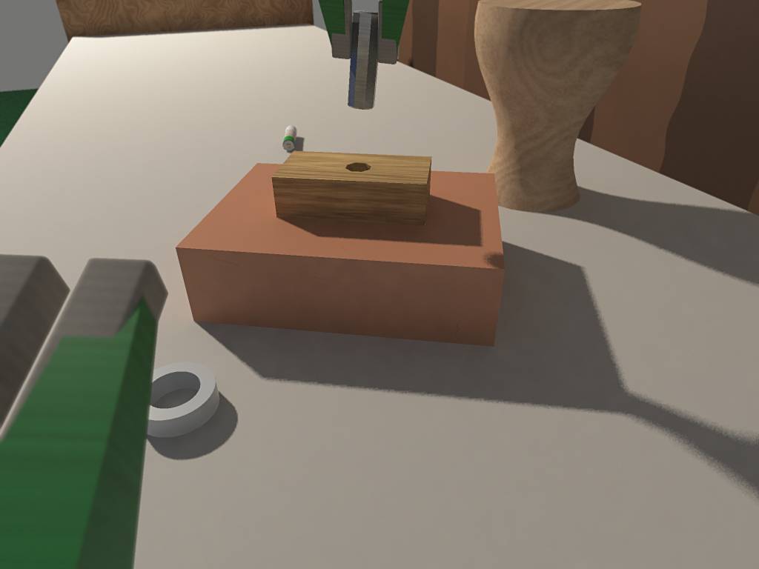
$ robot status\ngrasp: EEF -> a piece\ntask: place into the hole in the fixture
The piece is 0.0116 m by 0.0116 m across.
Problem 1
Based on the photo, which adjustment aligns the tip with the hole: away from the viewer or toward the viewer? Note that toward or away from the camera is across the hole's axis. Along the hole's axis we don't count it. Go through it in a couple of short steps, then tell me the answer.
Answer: Tip at [361, 107], hole at [358, 167]
Gap along the axis ≈ 29.8 mm
Pushed straight in, it lands at [362, 170]
Its miss has a component of 3.2 px toward the viewer
Scale that way ≈ 0.73 px/mm
Offset = 3.2 / 0.73 = 4.4 mm
Answer: away
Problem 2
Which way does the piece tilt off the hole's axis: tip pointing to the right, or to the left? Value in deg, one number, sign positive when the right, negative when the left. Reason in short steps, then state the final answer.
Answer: Tip at [361, 107]
30 mm back along its center line: [366, 34]
If it were straight, that would be at [359, 34]
The difference has a component of 7.2 px to the right
At about 2.36 px/mm, that's 7.2 / 2.36 = 3.1 mm
Its upper end leans asin(3.1 / 30) = 6° that way, so its tip points to the left
Answer: -6
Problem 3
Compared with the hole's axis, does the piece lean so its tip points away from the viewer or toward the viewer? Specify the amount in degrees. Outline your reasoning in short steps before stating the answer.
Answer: If it were straight, the piece would be seen about 76° from end-on
It's seen about 80° from end-on
Its upper end leans 80 - 76 = 4° away from the viewer, so its tip points toward the viewer
Answer: 4 degrees toward
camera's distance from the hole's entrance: 26.4 cm
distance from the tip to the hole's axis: 4.7 mm
